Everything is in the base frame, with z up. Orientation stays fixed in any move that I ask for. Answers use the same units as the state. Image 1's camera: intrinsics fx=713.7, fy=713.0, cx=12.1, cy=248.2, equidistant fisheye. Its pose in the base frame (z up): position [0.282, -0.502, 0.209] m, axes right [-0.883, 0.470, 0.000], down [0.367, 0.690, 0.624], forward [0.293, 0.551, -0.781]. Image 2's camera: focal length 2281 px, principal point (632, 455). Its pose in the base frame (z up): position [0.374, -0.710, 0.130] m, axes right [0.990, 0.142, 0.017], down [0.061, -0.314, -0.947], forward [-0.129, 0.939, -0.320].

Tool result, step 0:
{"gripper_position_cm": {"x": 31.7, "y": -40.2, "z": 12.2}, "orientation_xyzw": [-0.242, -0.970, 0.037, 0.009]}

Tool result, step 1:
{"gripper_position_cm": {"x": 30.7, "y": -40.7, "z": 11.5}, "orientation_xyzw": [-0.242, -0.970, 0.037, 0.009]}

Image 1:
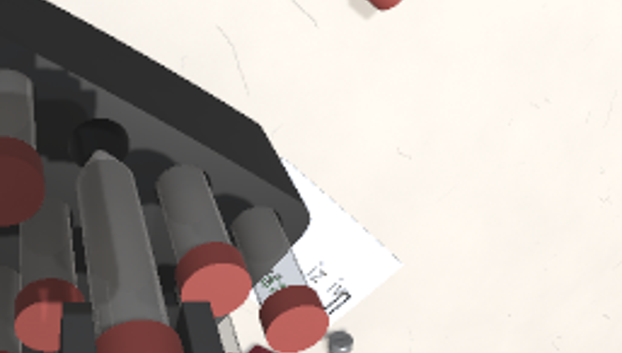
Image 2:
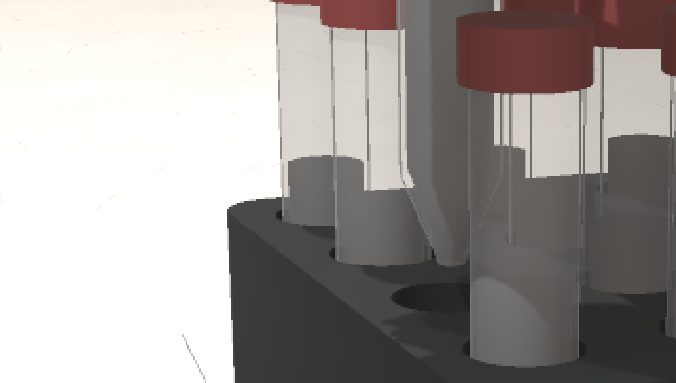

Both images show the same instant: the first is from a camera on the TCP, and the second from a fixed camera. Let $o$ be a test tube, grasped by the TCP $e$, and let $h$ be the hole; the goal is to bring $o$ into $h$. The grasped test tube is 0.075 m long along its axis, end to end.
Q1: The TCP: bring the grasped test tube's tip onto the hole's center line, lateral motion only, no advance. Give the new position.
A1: {"x": 30.7, "y": -40.7, "z": 11.5}

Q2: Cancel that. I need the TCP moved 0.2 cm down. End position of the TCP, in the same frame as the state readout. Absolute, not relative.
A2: {"x": 30.7, "y": -40.7, "z": 11.3}

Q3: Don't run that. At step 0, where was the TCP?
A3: {"x": 31.7, "y": -40.2, "z": 12.2}
